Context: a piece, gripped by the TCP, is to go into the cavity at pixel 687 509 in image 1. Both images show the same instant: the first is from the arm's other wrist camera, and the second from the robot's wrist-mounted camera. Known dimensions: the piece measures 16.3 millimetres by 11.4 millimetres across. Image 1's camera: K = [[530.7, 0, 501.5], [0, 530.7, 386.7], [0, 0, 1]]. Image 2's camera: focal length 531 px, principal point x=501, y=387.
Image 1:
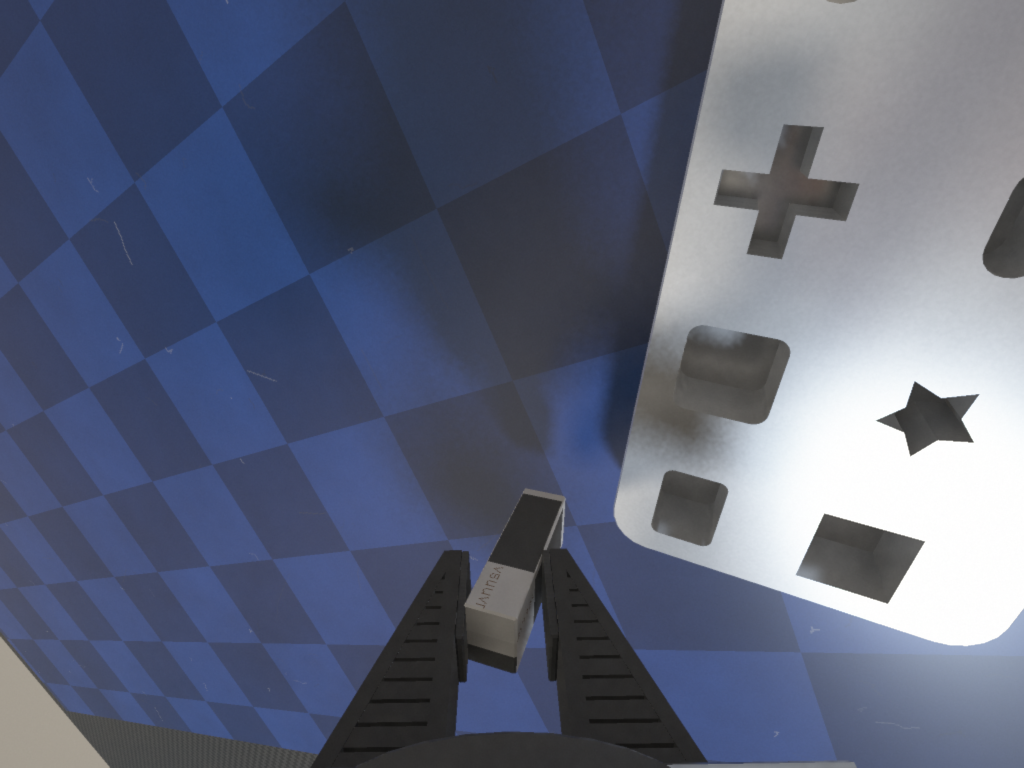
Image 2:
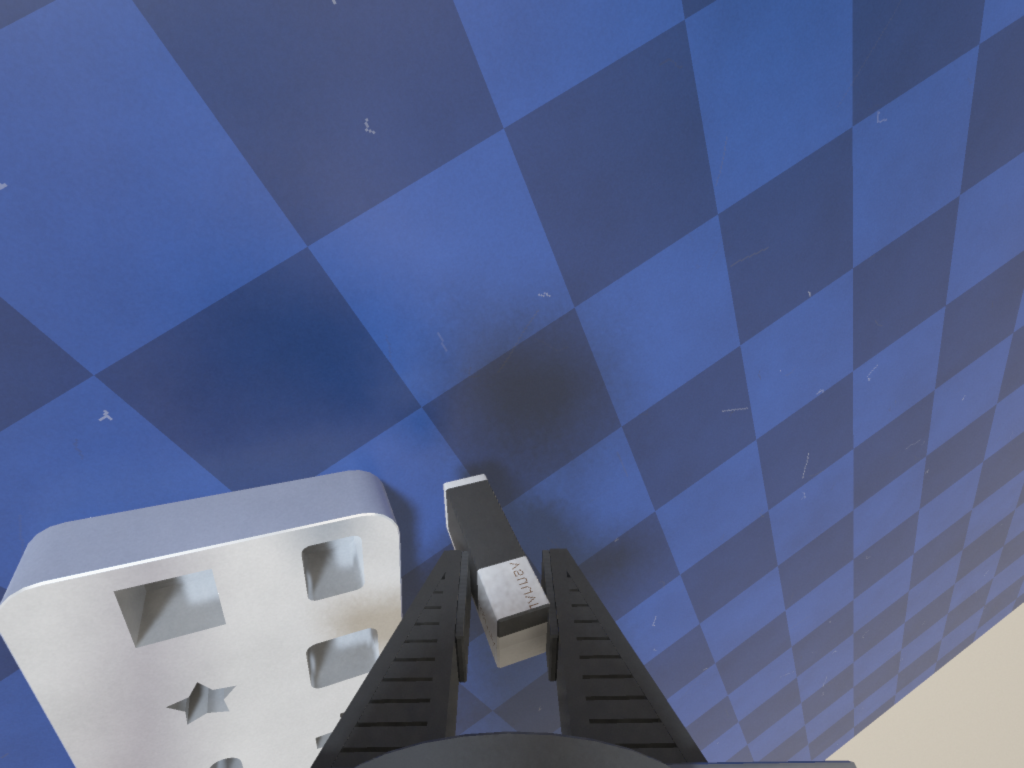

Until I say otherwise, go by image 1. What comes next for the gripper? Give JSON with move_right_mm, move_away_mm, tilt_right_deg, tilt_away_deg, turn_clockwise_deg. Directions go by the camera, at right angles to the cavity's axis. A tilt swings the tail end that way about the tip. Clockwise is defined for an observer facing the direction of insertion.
{"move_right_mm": 33.4, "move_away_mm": -18.0, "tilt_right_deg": -3, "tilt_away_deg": 2, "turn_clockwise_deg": 5}

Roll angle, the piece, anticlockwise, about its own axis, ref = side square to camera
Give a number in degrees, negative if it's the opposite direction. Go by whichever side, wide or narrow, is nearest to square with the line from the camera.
16
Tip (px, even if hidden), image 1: x=544, y=515
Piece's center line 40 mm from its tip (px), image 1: x=494, y=630
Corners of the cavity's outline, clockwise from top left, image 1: x=665, y=467, x=730, y=485, x=709, y=548, x=649, y=529
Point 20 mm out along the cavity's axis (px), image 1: x=679, y=565
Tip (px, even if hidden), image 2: x=465, y=500
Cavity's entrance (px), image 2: x=334, y=568
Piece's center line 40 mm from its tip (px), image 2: x=519, y=626
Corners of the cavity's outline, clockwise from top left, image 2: x=300, y=547, x=361, y=533, x=365, y=587, x=308, y=602
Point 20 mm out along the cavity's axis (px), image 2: x=346, y=632
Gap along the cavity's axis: 1.7 mm
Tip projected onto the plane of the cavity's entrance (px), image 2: x=462, y=496
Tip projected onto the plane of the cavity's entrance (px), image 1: x=545, y=511

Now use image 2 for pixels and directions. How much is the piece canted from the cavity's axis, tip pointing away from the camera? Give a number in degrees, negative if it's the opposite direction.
-1

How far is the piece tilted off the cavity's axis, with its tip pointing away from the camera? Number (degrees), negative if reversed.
-1
